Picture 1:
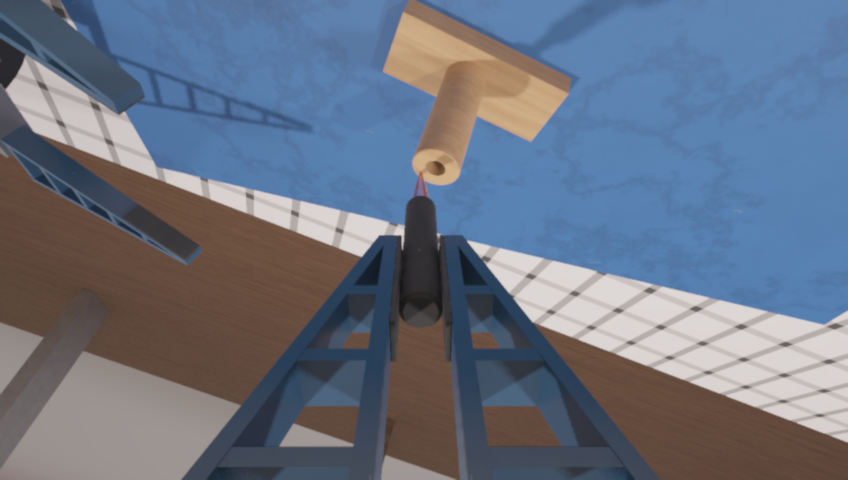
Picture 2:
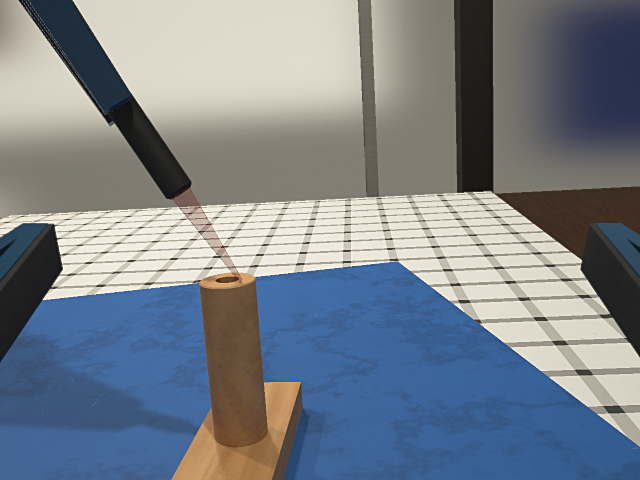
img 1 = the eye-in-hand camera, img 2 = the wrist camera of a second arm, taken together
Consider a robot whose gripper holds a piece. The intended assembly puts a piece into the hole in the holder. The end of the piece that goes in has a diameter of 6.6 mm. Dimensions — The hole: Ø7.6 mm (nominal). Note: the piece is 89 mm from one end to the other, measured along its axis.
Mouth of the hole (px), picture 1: (435, 168)
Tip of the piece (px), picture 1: (420, 173)
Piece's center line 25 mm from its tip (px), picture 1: (420, 198)
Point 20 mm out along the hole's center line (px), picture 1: (421, 209)
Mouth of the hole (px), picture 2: (227, 279)
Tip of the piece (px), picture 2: (241, 281)
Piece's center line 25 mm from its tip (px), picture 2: (195, 214)
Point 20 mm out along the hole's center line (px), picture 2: (221, 218)
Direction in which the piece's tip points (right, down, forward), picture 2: [0.55, 0.83, 0.07]
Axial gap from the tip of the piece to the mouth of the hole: 0.5 mm
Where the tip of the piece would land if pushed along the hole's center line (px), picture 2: (241, 282)
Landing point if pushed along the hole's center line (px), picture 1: (421, 172)
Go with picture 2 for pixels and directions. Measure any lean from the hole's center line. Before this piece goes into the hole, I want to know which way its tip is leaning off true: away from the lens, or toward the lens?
Toward the lens
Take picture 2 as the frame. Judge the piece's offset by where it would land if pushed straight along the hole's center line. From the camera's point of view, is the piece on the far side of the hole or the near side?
The near side
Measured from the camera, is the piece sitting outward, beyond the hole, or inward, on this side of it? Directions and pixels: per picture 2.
Inward
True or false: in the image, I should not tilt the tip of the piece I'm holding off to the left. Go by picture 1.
True
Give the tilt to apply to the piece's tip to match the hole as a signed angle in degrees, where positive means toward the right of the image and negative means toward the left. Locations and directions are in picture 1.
+7°
